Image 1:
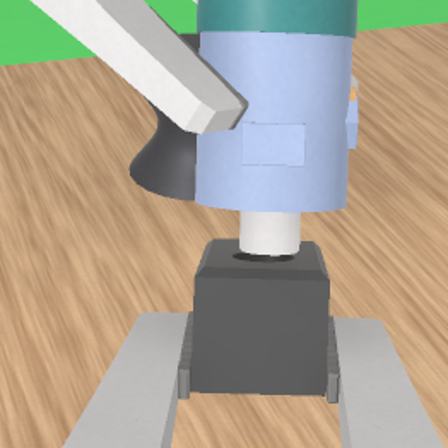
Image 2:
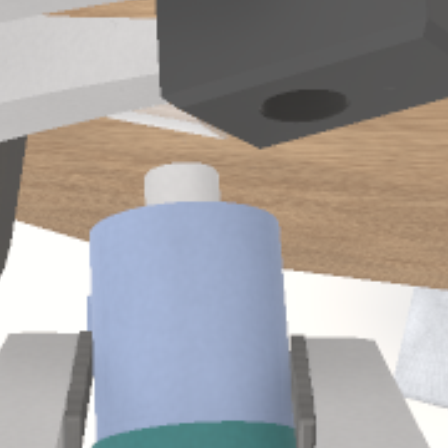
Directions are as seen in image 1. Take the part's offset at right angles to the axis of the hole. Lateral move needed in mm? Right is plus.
-0.8 mm
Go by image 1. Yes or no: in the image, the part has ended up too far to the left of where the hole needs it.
No
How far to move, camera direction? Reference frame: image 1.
14.8 mm away from the camera.
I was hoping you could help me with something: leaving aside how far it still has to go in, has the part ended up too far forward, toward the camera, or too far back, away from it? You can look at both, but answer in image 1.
forward
